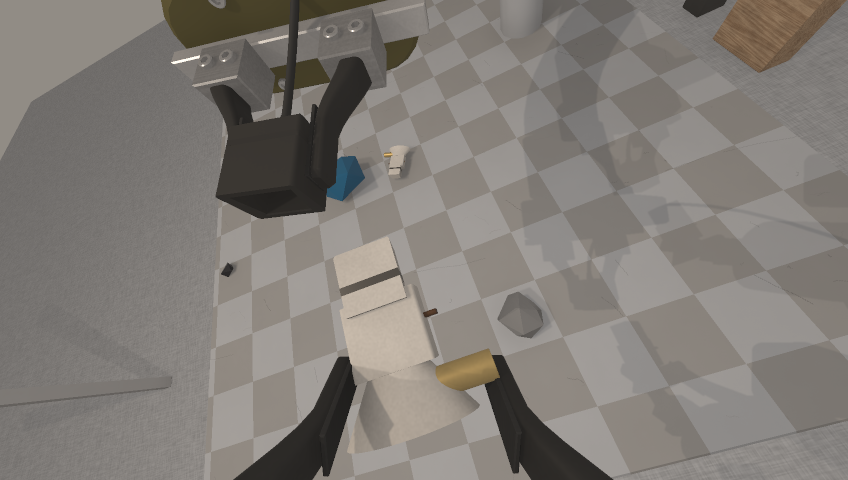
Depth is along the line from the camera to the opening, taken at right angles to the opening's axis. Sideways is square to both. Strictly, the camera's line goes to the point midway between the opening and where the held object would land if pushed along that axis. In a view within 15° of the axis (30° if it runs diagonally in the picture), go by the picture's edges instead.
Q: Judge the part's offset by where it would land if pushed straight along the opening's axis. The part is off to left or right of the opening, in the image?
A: Right
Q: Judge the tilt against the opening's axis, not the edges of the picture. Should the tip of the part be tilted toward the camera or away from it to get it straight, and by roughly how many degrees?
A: Toward the camera, 9°
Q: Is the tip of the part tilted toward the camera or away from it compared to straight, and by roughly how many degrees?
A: Away from the camera, 9°
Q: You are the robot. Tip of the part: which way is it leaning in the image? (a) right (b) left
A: b
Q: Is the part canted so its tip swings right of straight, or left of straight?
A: Left
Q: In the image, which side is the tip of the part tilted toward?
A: Left
